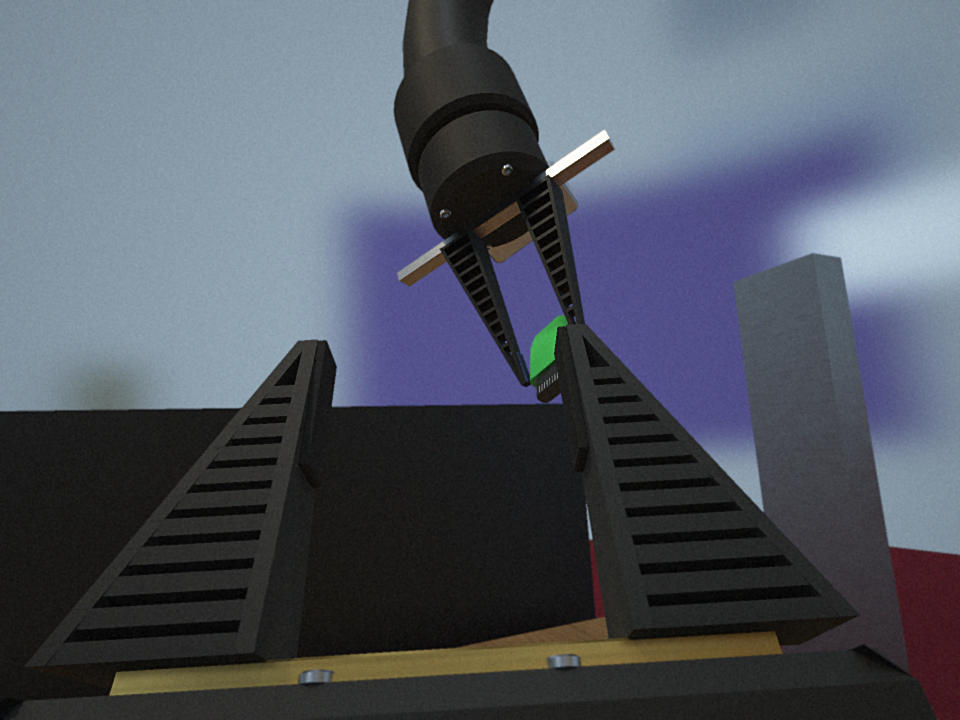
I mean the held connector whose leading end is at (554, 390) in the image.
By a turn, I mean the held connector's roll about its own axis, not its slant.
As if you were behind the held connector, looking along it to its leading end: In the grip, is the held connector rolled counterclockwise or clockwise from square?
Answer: Clockwise

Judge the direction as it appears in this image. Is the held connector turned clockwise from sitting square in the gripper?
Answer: No

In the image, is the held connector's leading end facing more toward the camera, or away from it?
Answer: Toward
